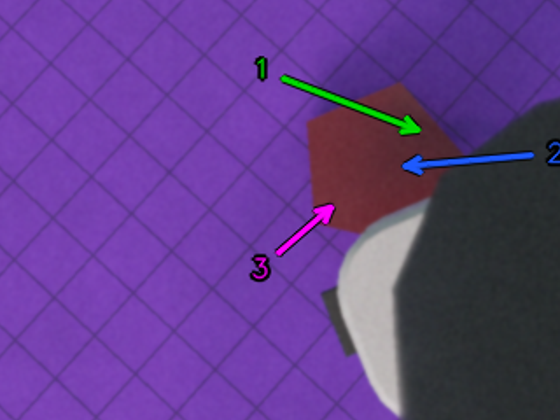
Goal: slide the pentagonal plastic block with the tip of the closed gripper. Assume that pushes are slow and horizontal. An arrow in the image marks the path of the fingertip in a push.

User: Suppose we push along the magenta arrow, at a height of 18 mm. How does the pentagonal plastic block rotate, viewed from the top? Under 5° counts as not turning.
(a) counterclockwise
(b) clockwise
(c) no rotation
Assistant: c
